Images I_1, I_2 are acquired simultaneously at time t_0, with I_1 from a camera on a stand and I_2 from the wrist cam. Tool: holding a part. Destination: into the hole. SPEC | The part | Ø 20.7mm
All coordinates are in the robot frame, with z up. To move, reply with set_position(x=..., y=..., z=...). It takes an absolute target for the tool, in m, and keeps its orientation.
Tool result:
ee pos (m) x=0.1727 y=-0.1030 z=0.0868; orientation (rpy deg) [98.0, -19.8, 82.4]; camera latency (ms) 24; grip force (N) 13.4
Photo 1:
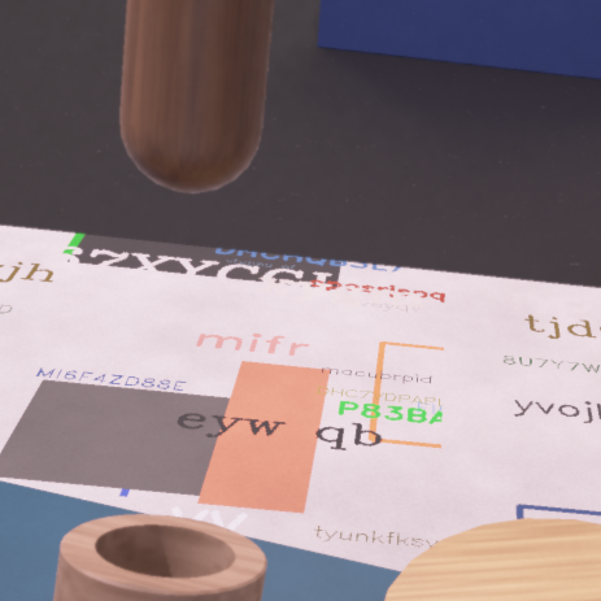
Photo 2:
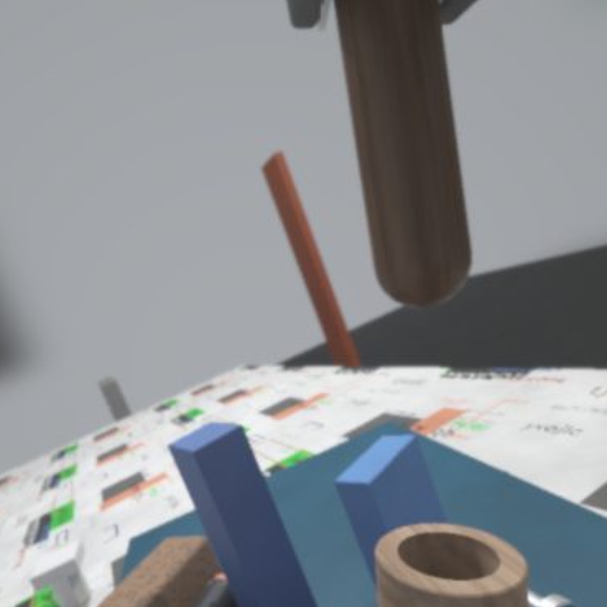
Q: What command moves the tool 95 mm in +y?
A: set_position(x=0.1727, y=-0.0080, z=0.0868)
